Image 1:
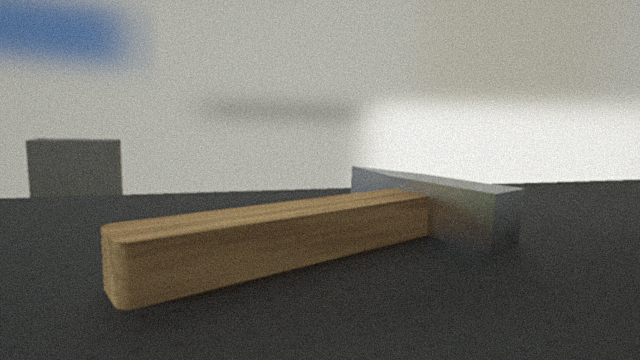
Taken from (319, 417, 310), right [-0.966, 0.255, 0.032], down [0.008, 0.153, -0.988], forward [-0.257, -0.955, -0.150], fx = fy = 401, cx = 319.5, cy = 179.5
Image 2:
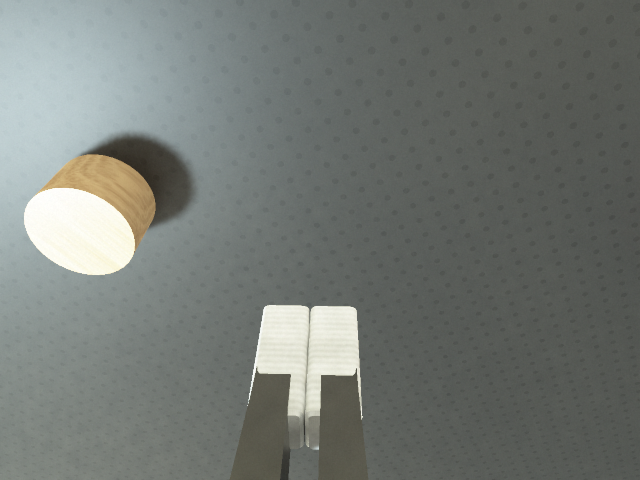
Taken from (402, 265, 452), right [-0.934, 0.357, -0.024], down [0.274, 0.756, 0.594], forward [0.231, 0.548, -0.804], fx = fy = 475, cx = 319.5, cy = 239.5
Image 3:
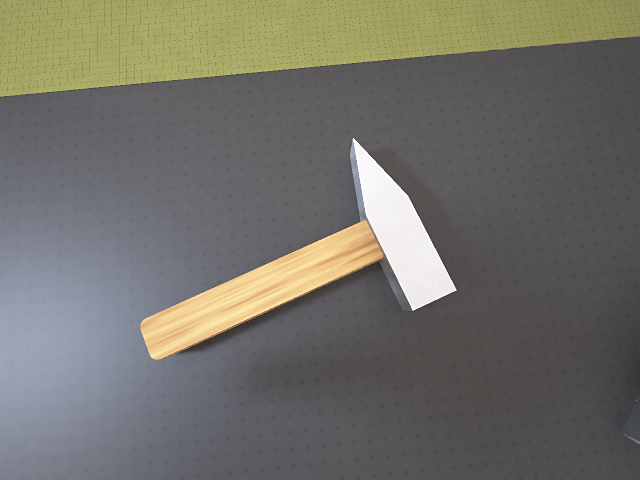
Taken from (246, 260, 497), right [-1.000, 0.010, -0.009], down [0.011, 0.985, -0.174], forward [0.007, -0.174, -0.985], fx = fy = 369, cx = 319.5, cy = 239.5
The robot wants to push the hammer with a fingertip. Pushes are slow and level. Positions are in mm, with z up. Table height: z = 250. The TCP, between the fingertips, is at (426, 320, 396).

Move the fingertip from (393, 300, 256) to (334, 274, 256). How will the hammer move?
It slides along with almost no turn.
